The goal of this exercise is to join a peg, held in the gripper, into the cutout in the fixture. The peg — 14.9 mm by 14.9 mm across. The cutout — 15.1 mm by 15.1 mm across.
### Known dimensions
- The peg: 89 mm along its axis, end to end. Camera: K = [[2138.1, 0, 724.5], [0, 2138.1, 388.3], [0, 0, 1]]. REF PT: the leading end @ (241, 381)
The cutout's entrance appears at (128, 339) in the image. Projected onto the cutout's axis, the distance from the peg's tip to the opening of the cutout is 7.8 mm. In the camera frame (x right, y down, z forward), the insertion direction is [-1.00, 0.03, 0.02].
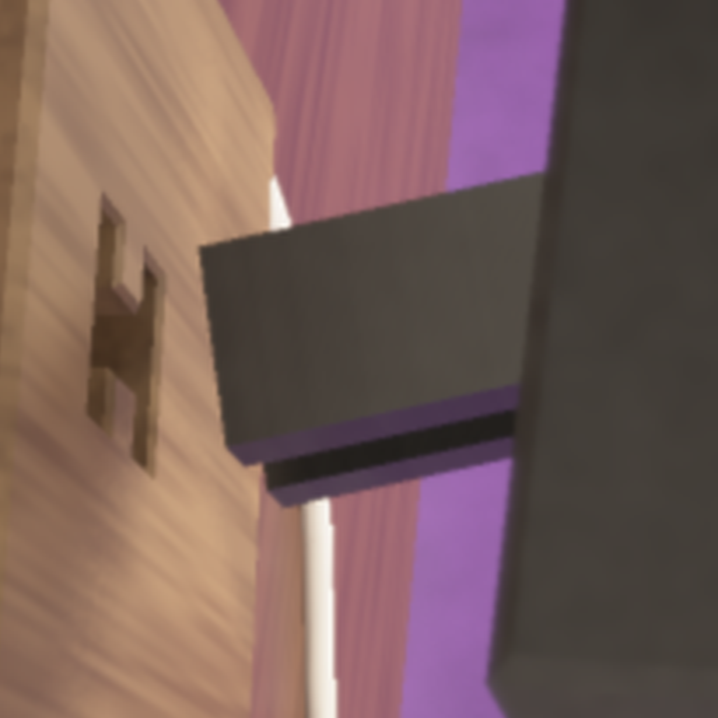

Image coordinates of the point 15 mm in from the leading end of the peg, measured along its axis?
(448, 336)

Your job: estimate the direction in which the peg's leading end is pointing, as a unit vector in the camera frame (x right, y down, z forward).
[-0.98, 0.21, -0.01]

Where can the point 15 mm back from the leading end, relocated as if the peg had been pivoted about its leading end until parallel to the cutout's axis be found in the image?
(452, 374)

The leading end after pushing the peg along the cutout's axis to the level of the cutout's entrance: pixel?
(132, 385)

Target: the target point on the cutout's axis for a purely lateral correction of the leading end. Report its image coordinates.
(238, 335)

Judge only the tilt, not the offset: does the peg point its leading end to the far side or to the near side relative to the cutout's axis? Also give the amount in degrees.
Near side, 1.8°

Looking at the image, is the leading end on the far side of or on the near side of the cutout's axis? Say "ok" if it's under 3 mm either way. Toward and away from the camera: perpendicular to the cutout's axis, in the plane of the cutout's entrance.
ok

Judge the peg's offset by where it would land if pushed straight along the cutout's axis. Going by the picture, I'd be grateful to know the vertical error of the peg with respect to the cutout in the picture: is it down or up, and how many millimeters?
Down, 3.2 mm

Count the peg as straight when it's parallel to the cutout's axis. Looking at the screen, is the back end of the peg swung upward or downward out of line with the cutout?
upward

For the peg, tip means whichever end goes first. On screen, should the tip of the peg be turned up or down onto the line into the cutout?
up
